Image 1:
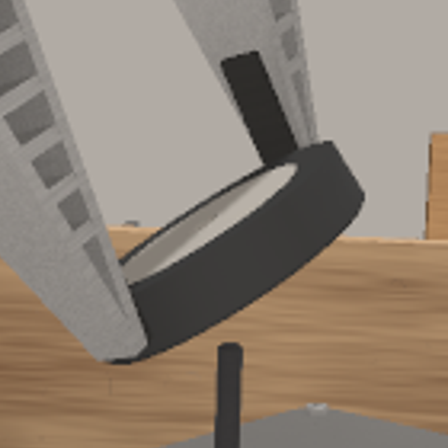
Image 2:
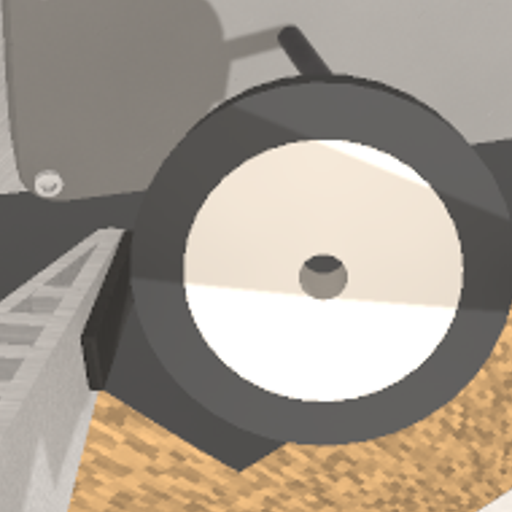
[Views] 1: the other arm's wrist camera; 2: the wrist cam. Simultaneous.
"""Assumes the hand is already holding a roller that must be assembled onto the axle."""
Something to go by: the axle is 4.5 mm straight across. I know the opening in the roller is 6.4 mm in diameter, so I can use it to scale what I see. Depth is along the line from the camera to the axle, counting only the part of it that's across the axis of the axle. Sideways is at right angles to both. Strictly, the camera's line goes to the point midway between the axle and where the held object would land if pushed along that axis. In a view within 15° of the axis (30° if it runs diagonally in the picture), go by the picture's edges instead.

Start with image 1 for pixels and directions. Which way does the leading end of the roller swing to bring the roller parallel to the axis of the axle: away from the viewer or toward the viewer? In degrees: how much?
4° toward
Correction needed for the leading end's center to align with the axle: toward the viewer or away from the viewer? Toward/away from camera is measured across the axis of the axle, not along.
away
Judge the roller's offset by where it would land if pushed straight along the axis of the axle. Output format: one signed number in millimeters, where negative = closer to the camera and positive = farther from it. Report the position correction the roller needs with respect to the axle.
14.1
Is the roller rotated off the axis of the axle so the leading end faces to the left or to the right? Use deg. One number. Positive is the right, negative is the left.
+34
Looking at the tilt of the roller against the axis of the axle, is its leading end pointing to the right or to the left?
right
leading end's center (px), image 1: (235, 277)
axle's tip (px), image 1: (230, 343)
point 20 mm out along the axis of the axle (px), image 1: (234, 231)
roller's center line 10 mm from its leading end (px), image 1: (203, 227)
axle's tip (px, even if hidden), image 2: (359, 133)
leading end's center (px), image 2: (323, 252)
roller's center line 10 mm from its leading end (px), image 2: (323, 276)
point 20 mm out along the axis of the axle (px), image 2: (420, 217)
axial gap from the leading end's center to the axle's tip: 14.2 mm
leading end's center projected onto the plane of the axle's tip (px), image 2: (288, 191)
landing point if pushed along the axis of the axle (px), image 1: (232, 361)
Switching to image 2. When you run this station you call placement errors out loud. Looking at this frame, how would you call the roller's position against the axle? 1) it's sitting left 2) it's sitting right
1
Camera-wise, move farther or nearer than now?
Nearer
